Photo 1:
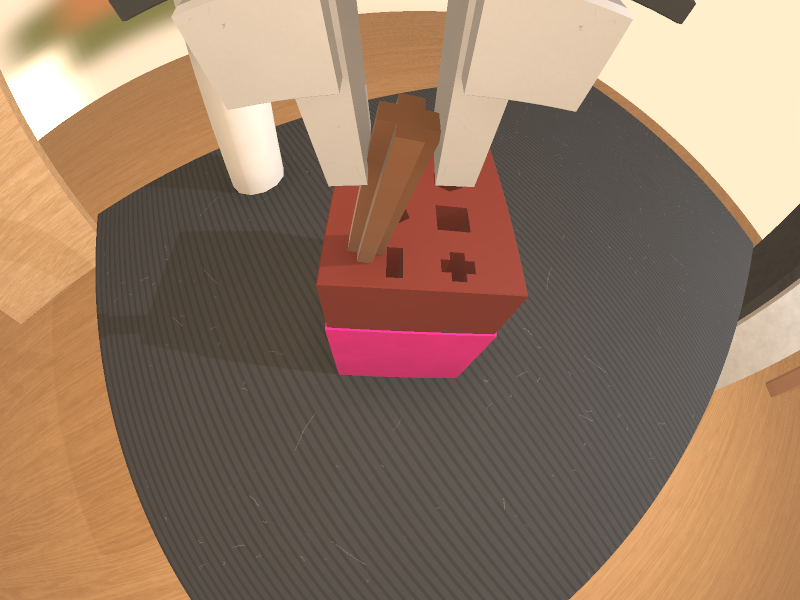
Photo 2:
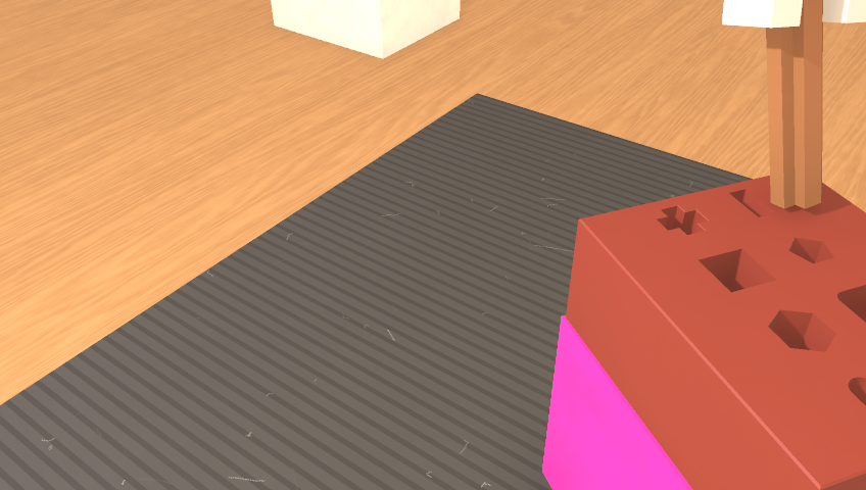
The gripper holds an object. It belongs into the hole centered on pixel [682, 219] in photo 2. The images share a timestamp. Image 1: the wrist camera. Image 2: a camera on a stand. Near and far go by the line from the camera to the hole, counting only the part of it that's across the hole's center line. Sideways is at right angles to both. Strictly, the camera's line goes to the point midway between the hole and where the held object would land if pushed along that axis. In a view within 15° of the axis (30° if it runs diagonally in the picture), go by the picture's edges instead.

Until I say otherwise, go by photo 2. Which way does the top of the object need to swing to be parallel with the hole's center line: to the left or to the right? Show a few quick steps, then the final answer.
Tip at (796, 198)
50 mm back along its center line: (794, 61)
If it were straight, that would be at (840, 66)
The difference has a component of 45.3 px to the left
At about 3.4 px/mm, that's 45.3 / 3.4 = 13.3 mm
Its top leans asin(13.3 / 50) = 15° that way, so its tip points to the right
Answer: right

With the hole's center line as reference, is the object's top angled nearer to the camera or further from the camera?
further

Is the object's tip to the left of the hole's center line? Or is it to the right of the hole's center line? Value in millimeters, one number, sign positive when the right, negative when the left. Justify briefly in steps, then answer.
Tip at (796, 198), hole at (682, 219)
Gap along the axis ≈ 2.5 mm
Pushed straight in, it lands at (794, 204)
Its miss has a component of 103.8 px to the right
Scale that way ≈ 3.03 px/mm
Offset = 103.8 / 3.03 = 34.3 mm
Answer: 34.3

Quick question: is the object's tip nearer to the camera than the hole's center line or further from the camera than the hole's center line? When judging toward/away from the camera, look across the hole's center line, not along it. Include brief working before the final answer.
Photo 2: tip at (796, 198), hole at (682, 219)
Photo 1: tip at (365, 246), hole at (458, 266)
Let g be the gap along the axis, d the offset away from photo 2's camera, and s the offset to the right in photo 2
s ≈ 34.2 mm
In photo 2 it looks 15.0 mm out along the axis: 0.83 g + 0.55 d - 0.04 s = 15.0
In photo 1 it looks -7.8 mm out along the axis: 0.61 g - 0.74 d + 0.29 s = -7.8
Solving: g = 2.5 mm, d = 26.0 mm
Answer: further

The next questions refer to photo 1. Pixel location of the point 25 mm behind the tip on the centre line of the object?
(374, 220)

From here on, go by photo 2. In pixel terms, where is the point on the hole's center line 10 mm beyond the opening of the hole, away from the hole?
(687, 195)

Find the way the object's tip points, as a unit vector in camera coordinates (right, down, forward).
[0.22, 0.87, 0.44]

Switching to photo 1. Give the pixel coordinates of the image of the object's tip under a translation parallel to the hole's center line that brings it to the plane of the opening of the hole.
(365, 249)
